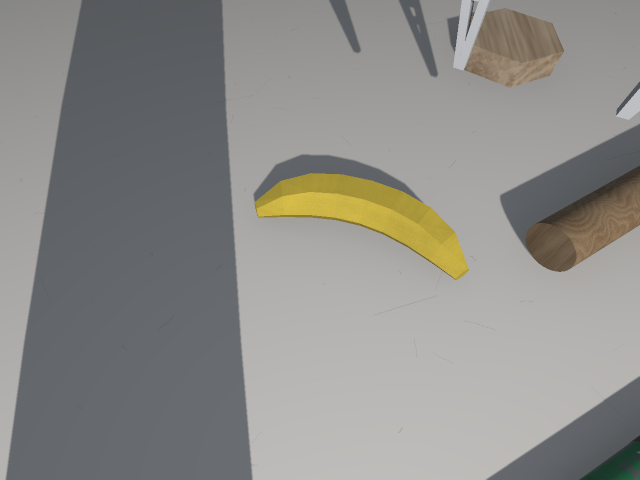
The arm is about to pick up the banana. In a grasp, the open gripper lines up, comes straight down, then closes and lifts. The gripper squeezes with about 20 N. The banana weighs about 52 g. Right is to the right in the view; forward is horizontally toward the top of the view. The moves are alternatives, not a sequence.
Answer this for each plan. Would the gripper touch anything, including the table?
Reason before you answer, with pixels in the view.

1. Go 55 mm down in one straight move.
Path of the gripper's tip: (536, 89) to (482, 182)
Height above the table: 97 mm to 42 mm
Nothing is in the way.
Answer: No

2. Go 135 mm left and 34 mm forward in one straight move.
Path of the gripper's tip: (536, 89) to (201, 36)
Height above the table: 97 mm to 97 mm
Nothing is in the way.
Answer: No

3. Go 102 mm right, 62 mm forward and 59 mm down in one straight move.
Path of the gripper's tip: (536, 89) to (621, 111)
Height above the table: 97 mm to 38 mm
Nothing is in the way.
Answer: No
